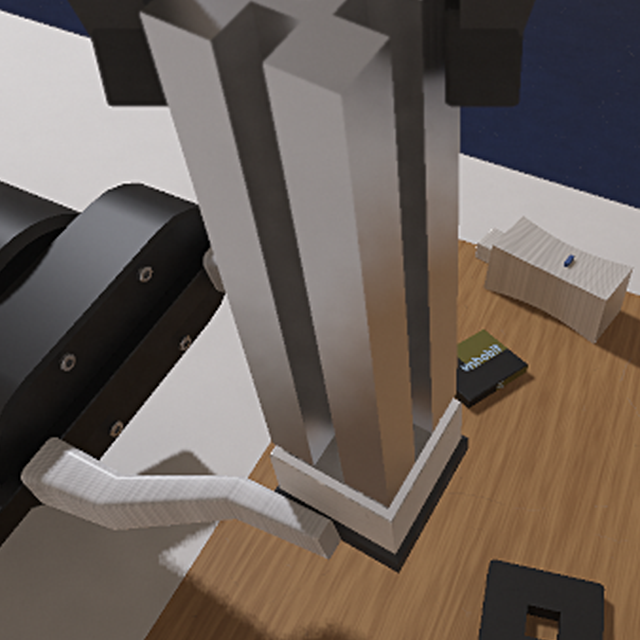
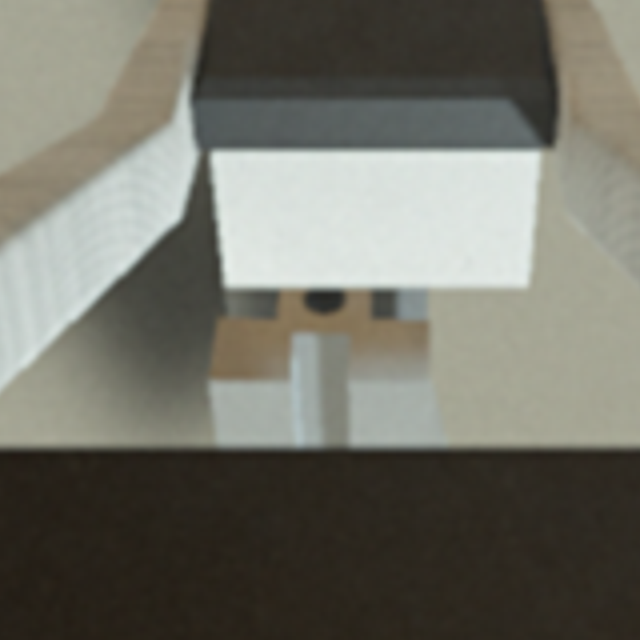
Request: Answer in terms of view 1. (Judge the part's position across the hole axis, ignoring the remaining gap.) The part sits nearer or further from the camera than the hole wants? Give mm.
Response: Nearer, 10.5 mm.

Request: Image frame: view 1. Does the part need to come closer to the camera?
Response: No.

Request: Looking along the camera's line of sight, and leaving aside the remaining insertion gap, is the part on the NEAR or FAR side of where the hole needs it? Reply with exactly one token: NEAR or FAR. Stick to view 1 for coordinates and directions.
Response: NEAR

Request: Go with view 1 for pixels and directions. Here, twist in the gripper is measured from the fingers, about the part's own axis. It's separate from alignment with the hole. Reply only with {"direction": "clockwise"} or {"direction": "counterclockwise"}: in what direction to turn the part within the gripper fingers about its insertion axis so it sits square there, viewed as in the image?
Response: {"direction": "counterclockwise"}

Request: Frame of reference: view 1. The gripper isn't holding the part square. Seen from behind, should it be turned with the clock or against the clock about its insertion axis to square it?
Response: It should be turned against the clock.

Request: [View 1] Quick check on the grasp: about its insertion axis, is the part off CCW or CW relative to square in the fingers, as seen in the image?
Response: CW
